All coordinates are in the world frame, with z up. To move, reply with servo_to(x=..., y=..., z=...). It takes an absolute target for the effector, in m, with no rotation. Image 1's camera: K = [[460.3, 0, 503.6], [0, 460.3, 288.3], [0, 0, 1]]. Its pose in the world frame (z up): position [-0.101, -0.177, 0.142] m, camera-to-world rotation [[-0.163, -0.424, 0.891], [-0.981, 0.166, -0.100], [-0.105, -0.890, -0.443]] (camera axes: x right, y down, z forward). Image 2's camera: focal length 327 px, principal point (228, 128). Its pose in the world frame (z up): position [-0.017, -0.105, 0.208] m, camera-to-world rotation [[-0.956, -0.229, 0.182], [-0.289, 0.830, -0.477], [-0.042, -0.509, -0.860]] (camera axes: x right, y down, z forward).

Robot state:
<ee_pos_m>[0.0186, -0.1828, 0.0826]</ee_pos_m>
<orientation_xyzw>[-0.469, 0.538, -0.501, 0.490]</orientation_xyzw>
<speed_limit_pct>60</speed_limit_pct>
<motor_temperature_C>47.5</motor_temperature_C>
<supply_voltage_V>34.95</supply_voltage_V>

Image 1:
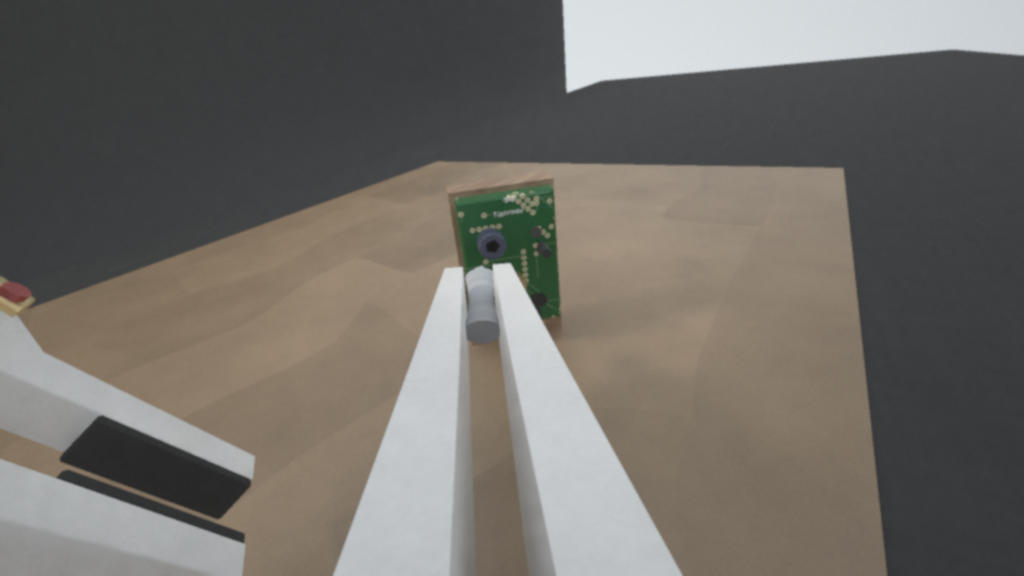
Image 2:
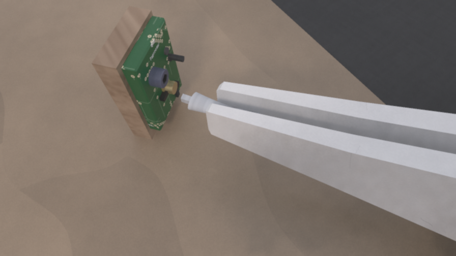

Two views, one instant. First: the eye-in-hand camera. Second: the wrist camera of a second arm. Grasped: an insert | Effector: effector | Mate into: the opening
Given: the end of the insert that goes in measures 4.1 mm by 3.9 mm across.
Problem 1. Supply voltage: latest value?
34.95 V

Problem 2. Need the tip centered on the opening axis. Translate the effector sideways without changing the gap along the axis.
servo_to(x=0.0186, y=-0.1887, z=0.0860)

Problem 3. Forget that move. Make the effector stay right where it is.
servo_to(x=0.0186, y=-0.1828, z=0.0826)
